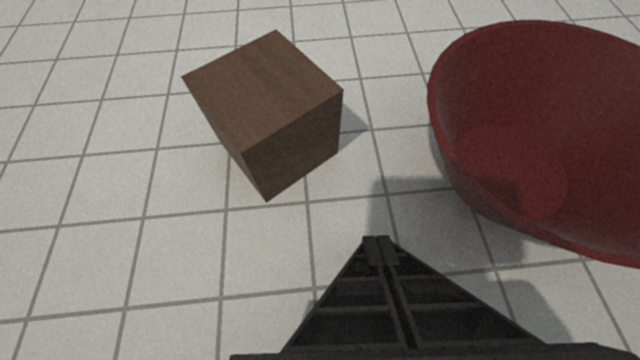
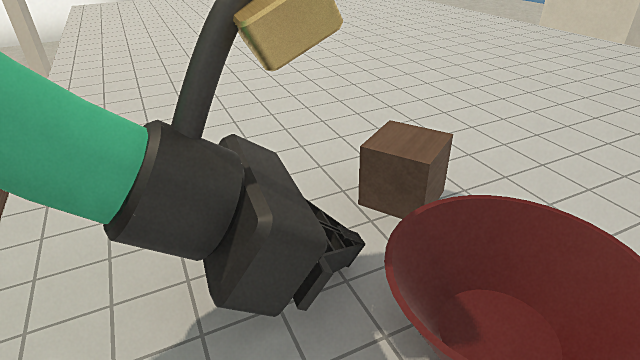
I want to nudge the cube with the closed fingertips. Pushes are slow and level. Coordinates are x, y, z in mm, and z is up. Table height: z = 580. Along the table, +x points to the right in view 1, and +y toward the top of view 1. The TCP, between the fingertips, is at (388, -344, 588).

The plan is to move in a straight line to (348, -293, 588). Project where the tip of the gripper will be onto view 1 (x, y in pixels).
(289, 154)

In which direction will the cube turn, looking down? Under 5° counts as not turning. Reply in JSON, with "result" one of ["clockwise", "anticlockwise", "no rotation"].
{"result": "no rotation"}

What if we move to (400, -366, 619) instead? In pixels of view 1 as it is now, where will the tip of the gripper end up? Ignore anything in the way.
(434, 302)

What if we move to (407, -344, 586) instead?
(415, 252)
